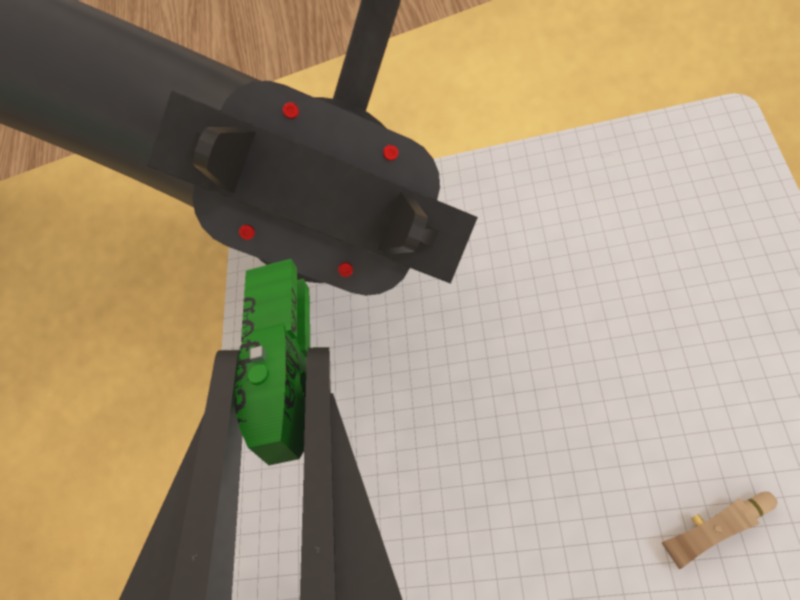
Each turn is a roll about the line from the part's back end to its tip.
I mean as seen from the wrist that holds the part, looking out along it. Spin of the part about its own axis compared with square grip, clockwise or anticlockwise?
anticlockwise
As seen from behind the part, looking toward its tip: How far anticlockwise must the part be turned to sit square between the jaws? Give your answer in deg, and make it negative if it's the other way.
-18
